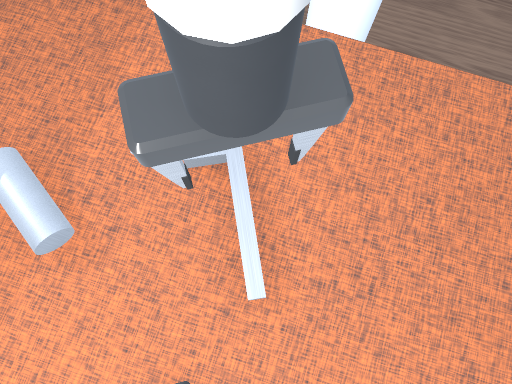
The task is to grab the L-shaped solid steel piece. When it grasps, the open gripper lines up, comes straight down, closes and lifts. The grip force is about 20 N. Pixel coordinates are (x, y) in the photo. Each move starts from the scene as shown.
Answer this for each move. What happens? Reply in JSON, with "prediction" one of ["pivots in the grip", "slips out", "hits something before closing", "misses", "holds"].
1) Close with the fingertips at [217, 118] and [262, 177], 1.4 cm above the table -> {"prediction": "slips out"}
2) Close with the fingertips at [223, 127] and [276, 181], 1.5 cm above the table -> {"prediction": "slips out"}
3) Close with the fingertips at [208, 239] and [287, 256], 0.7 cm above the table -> {"prediction": "pivots in the grip"}
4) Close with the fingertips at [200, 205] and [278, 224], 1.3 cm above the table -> {"prediction": "pivots in the grip"}
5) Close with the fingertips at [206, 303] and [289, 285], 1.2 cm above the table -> {"prediction": "pivots in the grip"}
